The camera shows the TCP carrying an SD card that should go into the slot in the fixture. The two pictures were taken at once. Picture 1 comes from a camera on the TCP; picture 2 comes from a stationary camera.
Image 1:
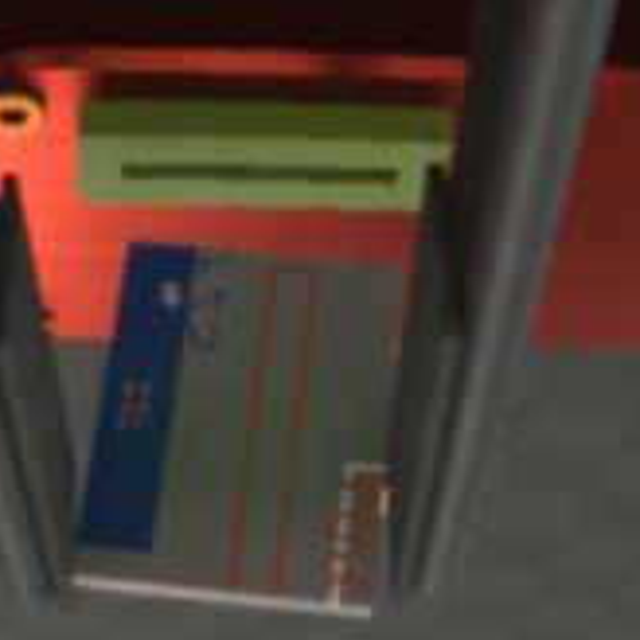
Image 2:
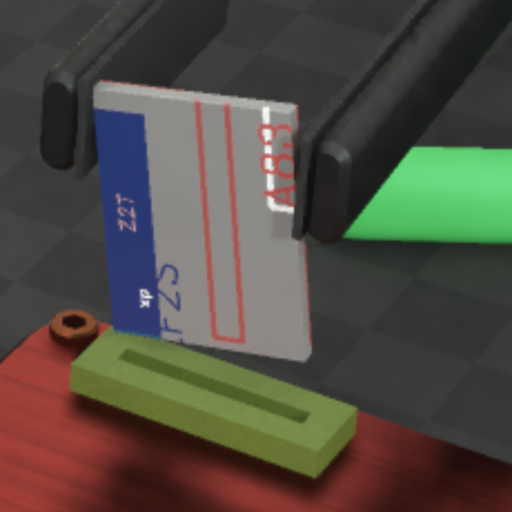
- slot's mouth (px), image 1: (260,173)
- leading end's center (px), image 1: (265,257)
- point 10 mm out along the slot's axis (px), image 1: (264,269)
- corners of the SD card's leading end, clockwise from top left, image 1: (128,237), (404,265), (402,278), (129,250)
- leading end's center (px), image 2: (211,343)
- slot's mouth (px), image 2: (213,385)
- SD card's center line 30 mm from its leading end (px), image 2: (194,111)
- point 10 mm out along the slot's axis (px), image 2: (219,314)
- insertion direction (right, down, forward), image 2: [-0.02, 0.85, 0.52]
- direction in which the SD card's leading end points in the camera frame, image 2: [0.10, 0.88, 0.45]
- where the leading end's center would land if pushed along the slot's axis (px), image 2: (207,395)
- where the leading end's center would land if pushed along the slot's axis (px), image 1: (263,187)

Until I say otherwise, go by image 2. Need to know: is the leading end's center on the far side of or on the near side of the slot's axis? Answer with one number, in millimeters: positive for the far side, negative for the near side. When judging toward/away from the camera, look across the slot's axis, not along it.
-2

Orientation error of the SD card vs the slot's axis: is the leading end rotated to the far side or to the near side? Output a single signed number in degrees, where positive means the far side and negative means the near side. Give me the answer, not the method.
-3.6

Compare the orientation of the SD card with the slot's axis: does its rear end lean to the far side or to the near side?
far side

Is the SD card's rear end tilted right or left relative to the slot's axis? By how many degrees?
left, 7.6 degrees

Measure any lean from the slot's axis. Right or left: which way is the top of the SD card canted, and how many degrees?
Left, 7.6 degrees

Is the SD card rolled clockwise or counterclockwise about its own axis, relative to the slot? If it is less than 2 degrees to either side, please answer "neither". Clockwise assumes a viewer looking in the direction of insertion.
counterclockwise
